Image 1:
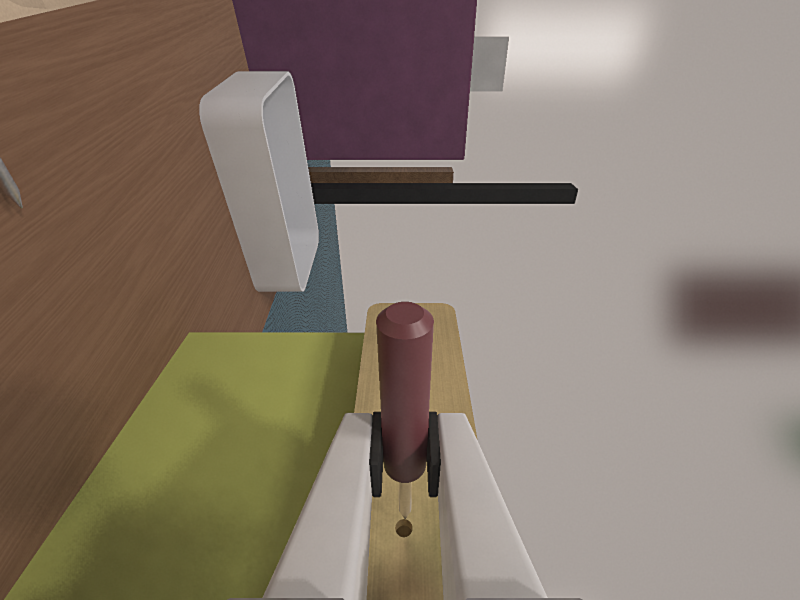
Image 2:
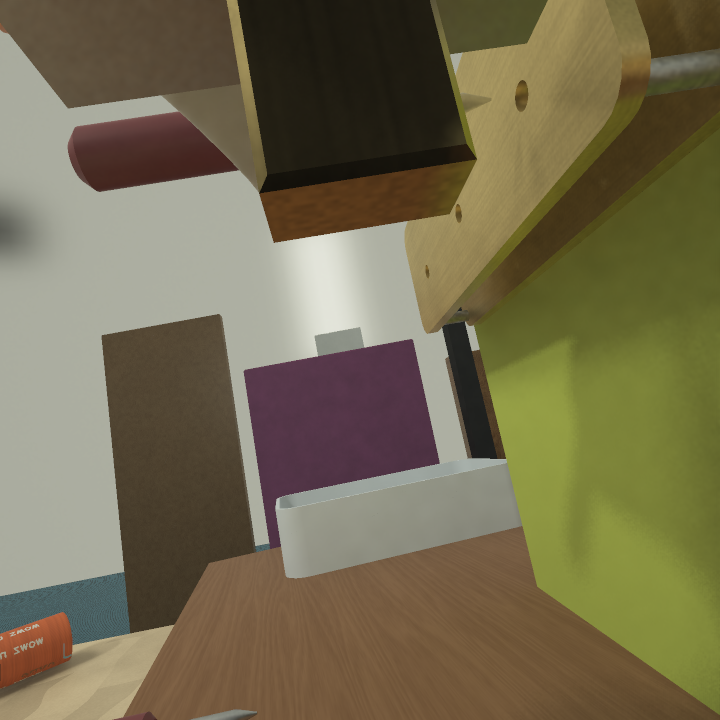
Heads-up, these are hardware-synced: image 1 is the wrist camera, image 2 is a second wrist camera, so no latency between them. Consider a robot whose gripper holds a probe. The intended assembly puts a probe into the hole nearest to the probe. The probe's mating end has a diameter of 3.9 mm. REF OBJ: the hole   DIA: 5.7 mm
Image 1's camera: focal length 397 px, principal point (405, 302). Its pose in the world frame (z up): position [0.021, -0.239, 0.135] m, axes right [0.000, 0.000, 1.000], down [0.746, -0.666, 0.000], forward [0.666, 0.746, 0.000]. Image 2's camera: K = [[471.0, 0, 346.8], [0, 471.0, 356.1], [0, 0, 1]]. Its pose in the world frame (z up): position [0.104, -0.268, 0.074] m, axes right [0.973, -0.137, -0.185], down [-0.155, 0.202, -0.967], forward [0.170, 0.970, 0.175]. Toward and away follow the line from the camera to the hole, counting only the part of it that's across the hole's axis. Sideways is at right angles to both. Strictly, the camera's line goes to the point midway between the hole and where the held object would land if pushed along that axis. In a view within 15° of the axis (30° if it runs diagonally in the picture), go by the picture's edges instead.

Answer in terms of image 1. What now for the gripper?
It's lined up and straight, so guide it straight in.
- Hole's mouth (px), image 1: (403, 528)
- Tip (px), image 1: (405, 518)
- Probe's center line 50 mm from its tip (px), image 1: (405, 414)
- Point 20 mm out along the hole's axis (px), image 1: (403, 495)
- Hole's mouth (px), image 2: (521, 96)
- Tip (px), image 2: (491, 99)
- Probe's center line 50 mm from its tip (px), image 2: (241, 136)
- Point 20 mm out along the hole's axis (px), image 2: (424, 110)
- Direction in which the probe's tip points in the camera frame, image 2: [0.98, -0.18, 0.06]
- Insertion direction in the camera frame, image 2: [0.98, -0.18, 0.06]
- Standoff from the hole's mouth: 6.2 mm
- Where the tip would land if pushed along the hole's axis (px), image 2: (520, 94)
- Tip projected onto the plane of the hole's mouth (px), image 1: (405, 527)
